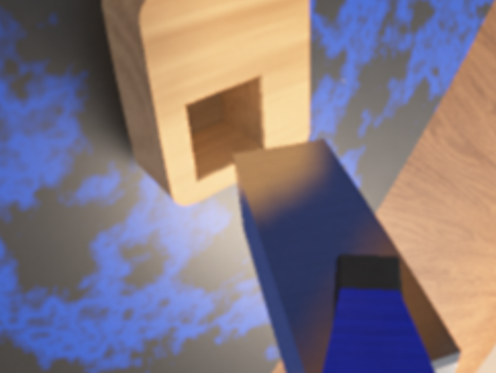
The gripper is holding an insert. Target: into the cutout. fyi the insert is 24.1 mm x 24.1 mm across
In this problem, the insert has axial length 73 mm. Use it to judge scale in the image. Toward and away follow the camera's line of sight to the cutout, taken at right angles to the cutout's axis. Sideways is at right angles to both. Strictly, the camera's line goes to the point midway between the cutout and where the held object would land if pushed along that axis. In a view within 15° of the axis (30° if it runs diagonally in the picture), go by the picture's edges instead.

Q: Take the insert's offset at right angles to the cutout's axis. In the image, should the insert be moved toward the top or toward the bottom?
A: Top
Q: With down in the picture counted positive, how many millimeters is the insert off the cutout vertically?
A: 4 mm
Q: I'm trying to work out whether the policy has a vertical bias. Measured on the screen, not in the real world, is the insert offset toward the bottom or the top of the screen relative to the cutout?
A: Bottom
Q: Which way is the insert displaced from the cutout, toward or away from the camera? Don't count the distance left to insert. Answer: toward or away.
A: toward
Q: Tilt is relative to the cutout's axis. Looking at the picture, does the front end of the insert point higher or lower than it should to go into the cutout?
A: higher
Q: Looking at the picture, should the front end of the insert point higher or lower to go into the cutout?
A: lower
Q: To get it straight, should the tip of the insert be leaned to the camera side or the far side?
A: Lean it 20.9° to the camera side.
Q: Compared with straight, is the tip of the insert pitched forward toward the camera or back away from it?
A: The tip is pitched back away from the camera.
